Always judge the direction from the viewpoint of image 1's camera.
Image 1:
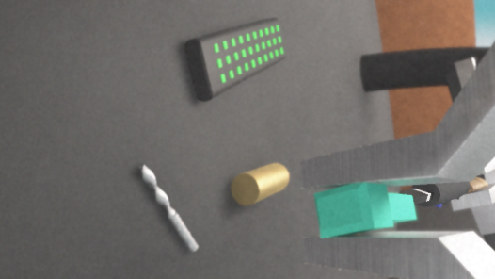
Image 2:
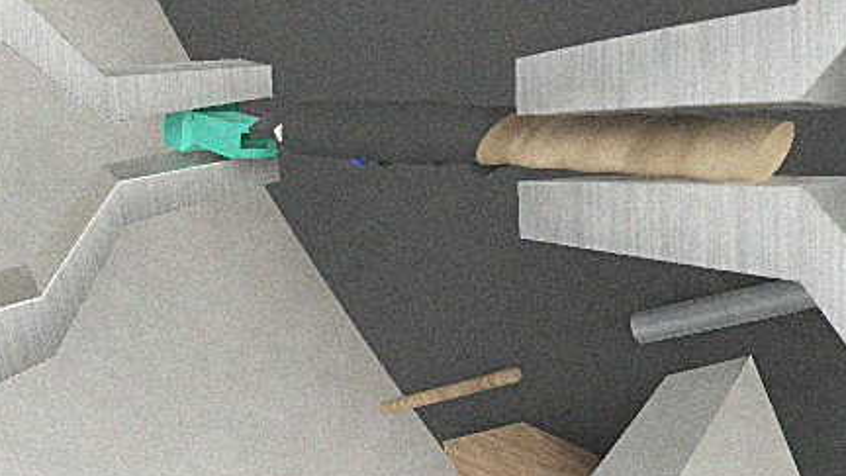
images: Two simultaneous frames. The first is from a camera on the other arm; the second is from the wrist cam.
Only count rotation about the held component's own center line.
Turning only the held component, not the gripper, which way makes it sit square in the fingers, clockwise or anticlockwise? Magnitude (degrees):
Anticlockwise, 30°
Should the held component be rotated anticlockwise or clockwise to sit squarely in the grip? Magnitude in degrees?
Anticlockwise, 30°
